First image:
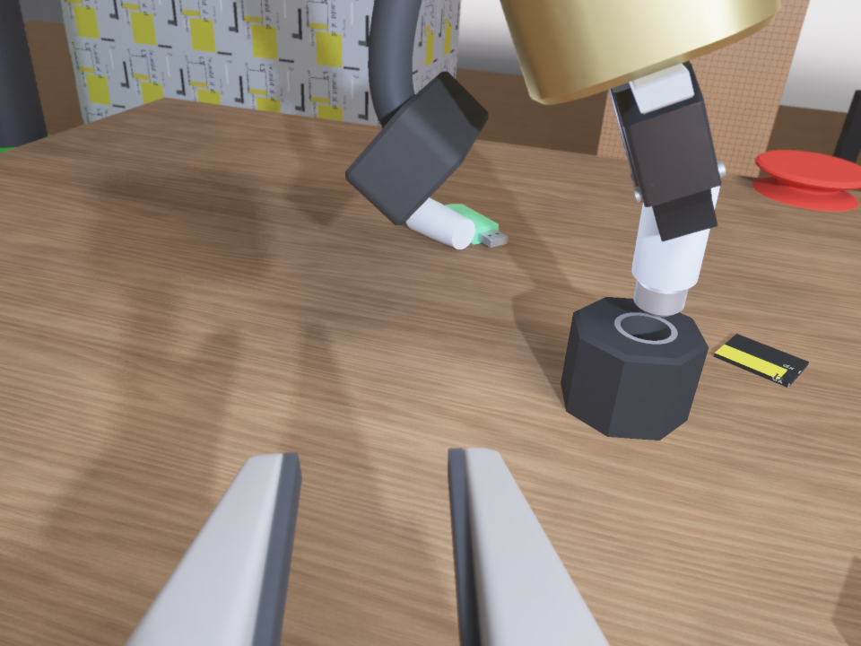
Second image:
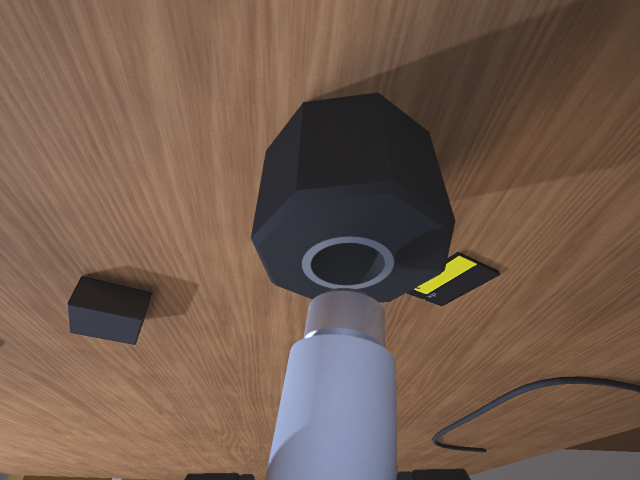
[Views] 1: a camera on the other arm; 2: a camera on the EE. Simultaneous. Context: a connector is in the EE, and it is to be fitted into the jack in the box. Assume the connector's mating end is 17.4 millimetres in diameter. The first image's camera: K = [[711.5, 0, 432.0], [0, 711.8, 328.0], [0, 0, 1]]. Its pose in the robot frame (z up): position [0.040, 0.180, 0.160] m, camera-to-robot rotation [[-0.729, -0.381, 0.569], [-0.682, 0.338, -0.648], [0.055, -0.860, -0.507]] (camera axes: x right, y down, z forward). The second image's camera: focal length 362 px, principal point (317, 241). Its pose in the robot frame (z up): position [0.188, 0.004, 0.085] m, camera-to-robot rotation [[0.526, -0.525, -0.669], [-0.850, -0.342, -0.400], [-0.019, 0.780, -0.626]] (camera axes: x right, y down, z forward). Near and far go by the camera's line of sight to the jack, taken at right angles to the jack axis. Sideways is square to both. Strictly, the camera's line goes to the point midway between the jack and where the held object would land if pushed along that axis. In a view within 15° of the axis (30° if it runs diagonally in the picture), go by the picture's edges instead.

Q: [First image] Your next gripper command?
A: Swing the connector's tail end 6.9° away from the camera, pivoting on its tip. Move the connector 2 mm left. Then push it straight in.
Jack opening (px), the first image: (645, 327)
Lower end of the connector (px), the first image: (657, 307)
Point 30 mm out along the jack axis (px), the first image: (664, 251)
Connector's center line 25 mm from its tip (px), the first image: (670, 245)
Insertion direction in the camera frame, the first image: [-0.05, 0.86, 0.51]
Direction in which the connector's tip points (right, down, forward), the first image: [0.02, 0.81, 0.59]
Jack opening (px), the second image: (347, 265)
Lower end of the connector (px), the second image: (347, 302)
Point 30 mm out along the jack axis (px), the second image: (352, 394)
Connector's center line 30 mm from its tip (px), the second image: (334, 445)
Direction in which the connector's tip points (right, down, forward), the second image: [0.13, -0.74, 0.66]
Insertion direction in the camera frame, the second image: [0.02, -0.78, 0.63]
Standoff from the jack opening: 9 mm
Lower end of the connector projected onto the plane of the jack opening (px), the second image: (346, 270)
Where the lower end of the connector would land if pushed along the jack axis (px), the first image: (652, 329)
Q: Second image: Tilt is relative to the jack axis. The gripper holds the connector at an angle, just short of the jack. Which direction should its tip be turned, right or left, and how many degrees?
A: Left, 6.2 degrees
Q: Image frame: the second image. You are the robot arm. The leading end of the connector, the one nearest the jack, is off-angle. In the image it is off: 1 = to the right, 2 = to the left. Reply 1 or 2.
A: 1
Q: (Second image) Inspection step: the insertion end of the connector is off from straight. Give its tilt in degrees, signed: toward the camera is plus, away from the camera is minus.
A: -3.5°
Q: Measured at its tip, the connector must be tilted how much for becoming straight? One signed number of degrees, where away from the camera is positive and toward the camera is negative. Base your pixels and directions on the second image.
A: -3.5°
